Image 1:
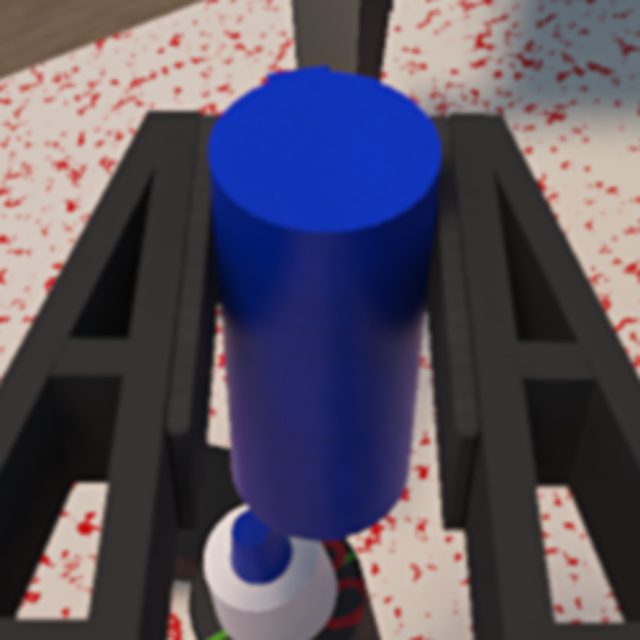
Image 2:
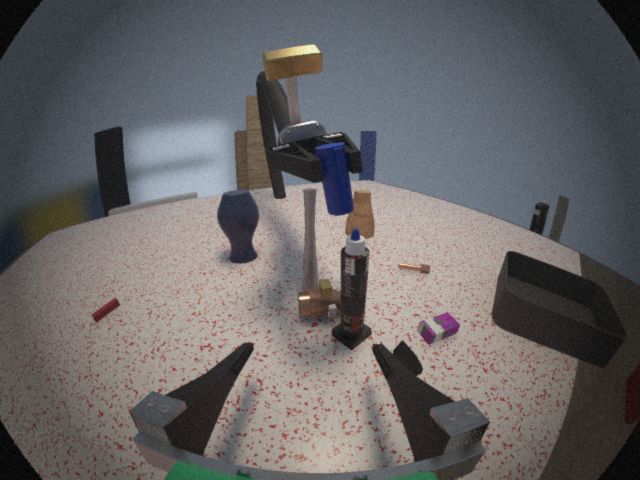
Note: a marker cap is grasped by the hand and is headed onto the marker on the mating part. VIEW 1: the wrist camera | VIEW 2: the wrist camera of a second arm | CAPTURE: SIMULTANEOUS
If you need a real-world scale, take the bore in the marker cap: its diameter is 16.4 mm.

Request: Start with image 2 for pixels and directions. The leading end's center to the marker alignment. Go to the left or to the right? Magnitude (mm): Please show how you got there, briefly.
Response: Leading end at (340, 210), marker at (355, 230)
Gap along the axis ≈ 16.7 mm
Pushed straight on, it lands at (341, 231)
Its miss has a component of 14.4 px to the left
Scale that way ≈ 1.33 px/mm
Offset = 14.4 / 1.33 = 10.8 mm
=> 10.8 mm right

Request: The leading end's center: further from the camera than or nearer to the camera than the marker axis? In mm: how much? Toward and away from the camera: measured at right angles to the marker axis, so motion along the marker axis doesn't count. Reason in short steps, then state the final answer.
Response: Image 2: leading end at (340, 210), marker at (355, 230)
Image 1: leading end at (321, 460), marker at (250, 527)
Let g be the gap along the axis, d the offset away from image 2's camera, and s the offset to the right in image 2
s ≈ -10.8 mm
In image 2 it looks 14.3 mm out along the axis: 0.91 g + 0.41 d + 0.01 s = 14.3
In image 1 it looks 3.4 mm out along the axis: 0.49 g - 0.67 d + 0.56 s = 3.4
Solving: g = 16.7 mm, d = -1.9 mm
=> 1.9 mm nearer

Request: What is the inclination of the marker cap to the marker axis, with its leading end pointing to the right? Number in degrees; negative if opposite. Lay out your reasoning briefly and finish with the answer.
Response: Leading end at (340, 210)
30 mm back along its center line: (334, 170)
If it were straight, that would be at (339, 168)
The difference has a component of 5.6 px to the left
At about 1.48 px/mm, that's 5.6 / 1.48 = 3.8 mm
Its tail end leans asin(3.8 / 30) = 7° that way, so its leading end points to the right
=> 7

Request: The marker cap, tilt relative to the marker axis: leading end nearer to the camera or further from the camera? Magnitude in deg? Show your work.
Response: If it were straight, the marker cap would be seen about 71° from end-on
It's seen about 66° from end-on
Its tail end leans 71 - 66 = 5° nearer to the camera, so its leading end points further from the camera
=> 5° further

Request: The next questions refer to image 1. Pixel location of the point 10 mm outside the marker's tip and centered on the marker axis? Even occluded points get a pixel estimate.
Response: (234, 486)

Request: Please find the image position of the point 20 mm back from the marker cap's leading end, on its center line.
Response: (322, 346)

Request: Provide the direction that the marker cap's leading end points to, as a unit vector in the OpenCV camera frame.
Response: [-0.01, 0.73, 0.68]

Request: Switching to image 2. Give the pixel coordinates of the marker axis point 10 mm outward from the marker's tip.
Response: (355, 217)

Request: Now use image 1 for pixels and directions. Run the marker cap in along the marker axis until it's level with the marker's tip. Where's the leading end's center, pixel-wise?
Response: (341, 533)
